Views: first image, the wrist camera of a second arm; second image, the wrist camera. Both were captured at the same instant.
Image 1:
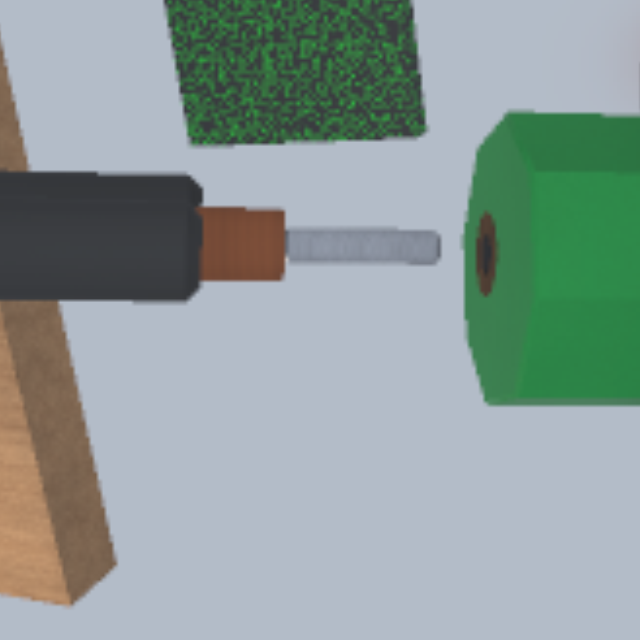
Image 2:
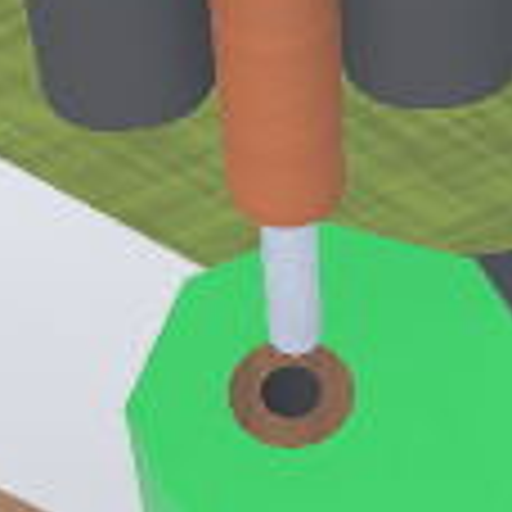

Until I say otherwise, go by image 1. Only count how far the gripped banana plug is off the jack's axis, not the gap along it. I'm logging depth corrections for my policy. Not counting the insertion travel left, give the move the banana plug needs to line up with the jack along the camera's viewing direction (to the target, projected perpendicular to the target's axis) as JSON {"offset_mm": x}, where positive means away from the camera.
{"offset_mm": 0.8}

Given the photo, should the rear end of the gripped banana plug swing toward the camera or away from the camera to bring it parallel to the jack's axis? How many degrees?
0°

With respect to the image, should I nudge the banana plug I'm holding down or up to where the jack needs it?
down

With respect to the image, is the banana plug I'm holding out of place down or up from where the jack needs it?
up
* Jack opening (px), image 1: (486, 254)
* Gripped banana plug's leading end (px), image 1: (438, 247)
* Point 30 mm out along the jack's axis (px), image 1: (226, 250)
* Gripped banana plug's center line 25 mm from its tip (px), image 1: (220, 244)
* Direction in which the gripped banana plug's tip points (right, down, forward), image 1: [0.99, 0.01, 0.13]
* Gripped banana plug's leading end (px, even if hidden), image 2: (295, 337)
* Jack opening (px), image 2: (291, 391)
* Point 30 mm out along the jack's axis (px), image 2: (269, 132)
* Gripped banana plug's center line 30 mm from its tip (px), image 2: (278, 61)
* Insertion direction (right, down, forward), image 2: [0.09, 0.75, 0.66]
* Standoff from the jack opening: 0.58 cm
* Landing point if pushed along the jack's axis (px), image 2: (299, 381)
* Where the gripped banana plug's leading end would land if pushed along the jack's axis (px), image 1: (488, 248)
